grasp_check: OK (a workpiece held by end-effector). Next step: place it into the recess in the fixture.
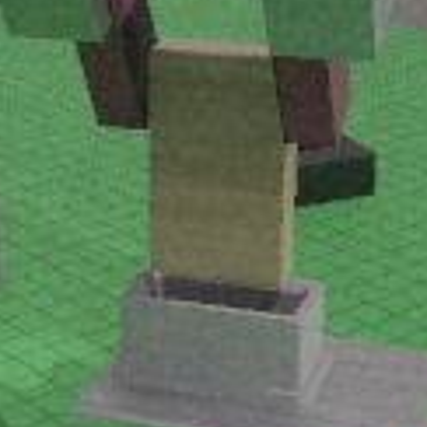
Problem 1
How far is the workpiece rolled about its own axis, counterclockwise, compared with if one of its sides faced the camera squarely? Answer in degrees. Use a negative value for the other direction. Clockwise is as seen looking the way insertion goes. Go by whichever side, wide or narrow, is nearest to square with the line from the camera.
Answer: -16

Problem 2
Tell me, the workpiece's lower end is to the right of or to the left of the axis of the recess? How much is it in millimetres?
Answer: left, 1 mm

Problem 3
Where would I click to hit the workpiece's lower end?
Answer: (220, 271)

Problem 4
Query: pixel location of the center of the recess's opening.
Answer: (223, 289)

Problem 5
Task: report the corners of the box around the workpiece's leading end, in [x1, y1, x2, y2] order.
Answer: [152, 255, 289, 287]

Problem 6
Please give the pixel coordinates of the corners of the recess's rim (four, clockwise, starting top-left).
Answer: (162, 268), (303, 287), (288, 311), (142, 292)

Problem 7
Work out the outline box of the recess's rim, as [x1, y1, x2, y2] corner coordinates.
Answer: [142, 268, 303, 311]

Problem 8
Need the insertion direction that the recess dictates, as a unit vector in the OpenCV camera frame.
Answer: [0.01, 0.92, 0.39]

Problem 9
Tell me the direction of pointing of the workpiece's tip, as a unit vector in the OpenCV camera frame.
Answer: [0.01, 0.92, 0.39]

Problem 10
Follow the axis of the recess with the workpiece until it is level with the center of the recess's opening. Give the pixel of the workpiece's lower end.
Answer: (220, 288)

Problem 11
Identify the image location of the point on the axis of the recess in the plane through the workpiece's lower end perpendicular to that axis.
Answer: (223, 273)

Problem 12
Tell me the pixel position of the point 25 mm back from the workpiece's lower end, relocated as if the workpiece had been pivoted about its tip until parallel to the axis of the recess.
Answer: (222, 166)
